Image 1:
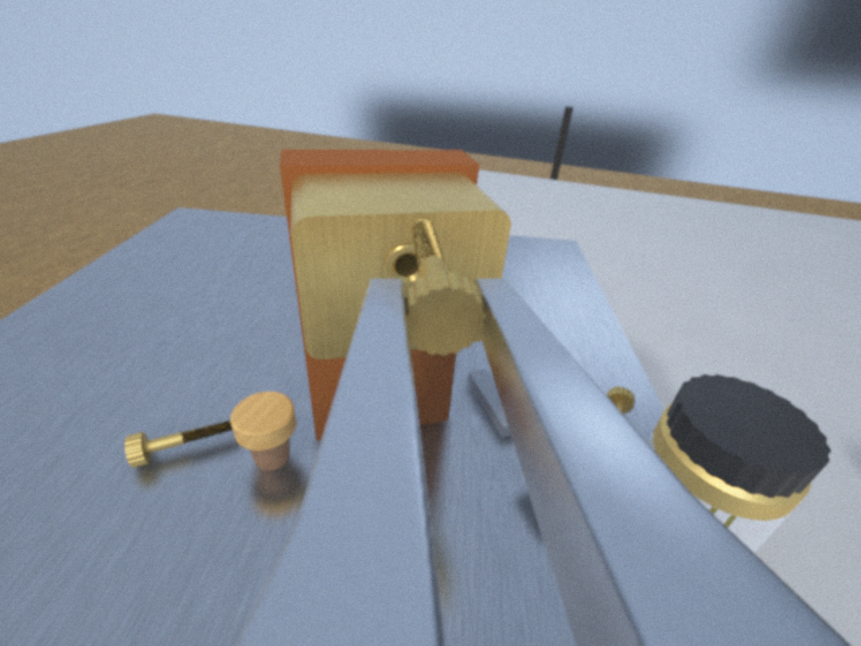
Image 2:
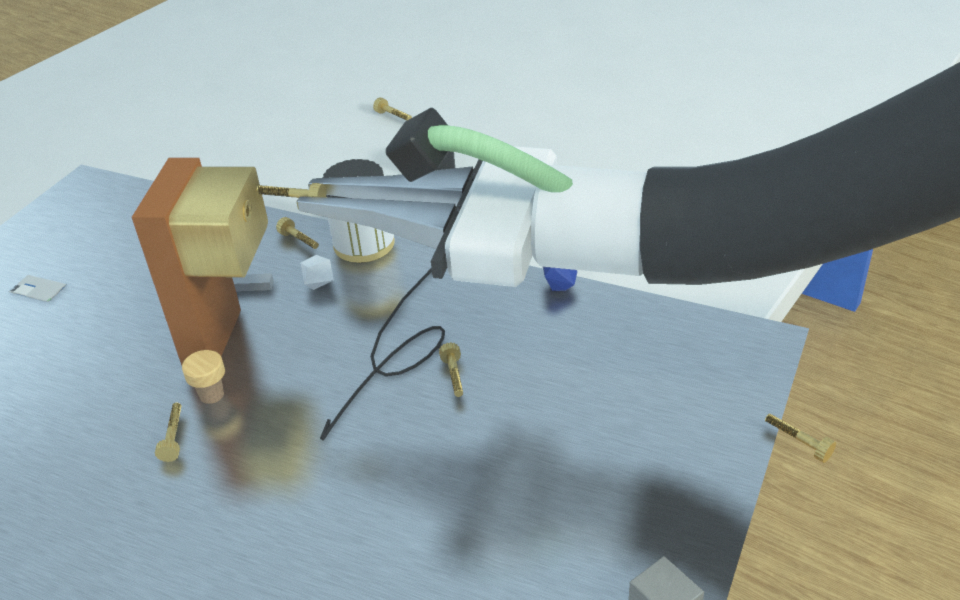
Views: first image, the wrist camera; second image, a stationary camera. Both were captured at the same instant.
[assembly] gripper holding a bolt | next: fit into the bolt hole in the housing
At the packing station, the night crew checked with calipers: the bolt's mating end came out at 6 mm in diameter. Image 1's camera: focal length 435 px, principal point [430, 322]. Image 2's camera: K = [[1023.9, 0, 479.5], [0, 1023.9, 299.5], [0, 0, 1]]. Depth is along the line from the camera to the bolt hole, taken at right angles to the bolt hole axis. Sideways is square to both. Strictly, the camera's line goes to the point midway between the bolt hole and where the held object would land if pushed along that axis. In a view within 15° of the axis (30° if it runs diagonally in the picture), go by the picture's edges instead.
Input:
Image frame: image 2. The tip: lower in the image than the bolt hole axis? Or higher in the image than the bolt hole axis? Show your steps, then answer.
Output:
Tip at [258, 189], bolt hole at [248, 211]
Gap along the axis ≈ 9.2 mm
Pushed straight in, it lands at [244, 189]
Its miss has a component of 21.6 px up in the image
Scale that way ≈ 1.6 px/mm
Offset = 21.6 / 1.6 = 13.5 mm
Final answer: higher
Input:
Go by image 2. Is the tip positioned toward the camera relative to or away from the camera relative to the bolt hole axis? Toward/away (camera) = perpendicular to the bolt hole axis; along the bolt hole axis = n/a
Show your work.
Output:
Image 2: tip at [258, 189], bolt hole at [248, 211]
Image 1: tip at [423, 229], bolt hole at [408, 267]
Let g be the gap along the axis, d the offset away from image 2's camera, and s the offset downward in image 2
s ≈ -13.5 mm
In image 2 it looks 6.1 mm out along the axis: 0.94 g + 0.33 d = 6.1
In image 1 it looks -7.1 mm out along the axis: 0.5 g + 0.73 d + 0.46 s = -7.1
Solving: g = 9.1 mm, d = -7.5 mm
Final answer: toward
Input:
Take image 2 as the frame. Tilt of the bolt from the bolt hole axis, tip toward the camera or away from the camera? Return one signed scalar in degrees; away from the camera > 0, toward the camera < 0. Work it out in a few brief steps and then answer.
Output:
Tip at [258, 189]
30 mm back along its center line: [303, 193]
If it were straight, that would be at [305, 190]
The difference has a component of 1.8 px toward the camera
At about 0.46 px/mm, that's 1.8 / 0.46 = 3.9 mm
Its tail end leans asin(3.9 / 30) = 7° that way, so its tip points away from the camera
Final answer: 7
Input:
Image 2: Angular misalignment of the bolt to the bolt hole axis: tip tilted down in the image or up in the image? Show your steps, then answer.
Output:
Tip at [258, 189]
30 mm back along its center line: [303, 193]
If it were straight, that would be at [305, 190]
The difference has a component of 3.7 px down in the image
At about 1.63 px/mm, that's 3.7 / 1.63 = 2.3 mm
Its tail end leans asin(2.3 / 30) = 4° that way, so its tip points up in the image
Final answer: up
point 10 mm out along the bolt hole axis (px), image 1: [415, 284]
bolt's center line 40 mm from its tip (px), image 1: [443, 315]
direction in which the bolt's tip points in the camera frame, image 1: [-0.11, -0.56, 0.82]
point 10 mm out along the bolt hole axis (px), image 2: [264, 211]
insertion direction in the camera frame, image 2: [-0.99, -0.02, 0.12]
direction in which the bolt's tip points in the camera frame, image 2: [-0.97, -0.11, 0.24]
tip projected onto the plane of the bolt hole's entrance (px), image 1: [415, 216]
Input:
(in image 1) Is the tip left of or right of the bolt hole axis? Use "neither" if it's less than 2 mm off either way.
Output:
right
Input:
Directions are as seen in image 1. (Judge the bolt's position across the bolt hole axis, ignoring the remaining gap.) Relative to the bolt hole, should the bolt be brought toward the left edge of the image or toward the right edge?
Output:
It should be brought toward the left edge.
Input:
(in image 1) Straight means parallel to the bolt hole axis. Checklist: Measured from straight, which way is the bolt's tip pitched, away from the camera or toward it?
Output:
The tip is pitched 5° away from the camera.
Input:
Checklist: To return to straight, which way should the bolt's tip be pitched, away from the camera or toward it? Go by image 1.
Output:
The tip should be pitched 5° toward the camera.
